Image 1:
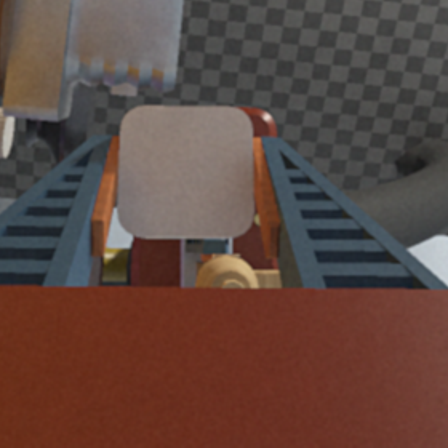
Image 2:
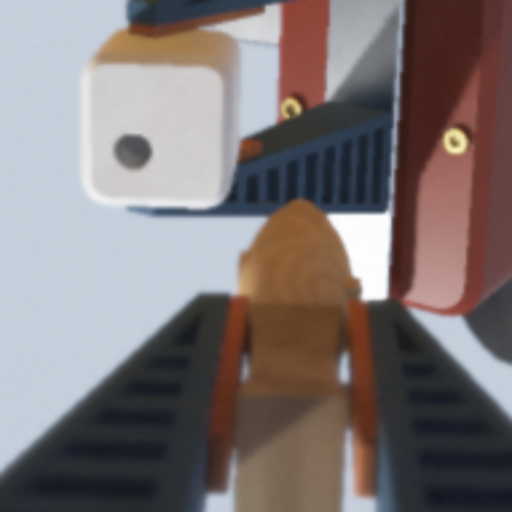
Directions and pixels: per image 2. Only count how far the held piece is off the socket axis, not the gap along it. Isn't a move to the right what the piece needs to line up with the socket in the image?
No
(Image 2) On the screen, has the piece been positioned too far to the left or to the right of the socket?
It has been positioned too far to the right.
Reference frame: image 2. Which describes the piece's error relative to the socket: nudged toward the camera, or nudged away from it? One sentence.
It's nudged away from the camera.
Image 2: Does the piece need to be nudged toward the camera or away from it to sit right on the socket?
Toward it
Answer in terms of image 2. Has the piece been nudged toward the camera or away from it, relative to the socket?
Away from it
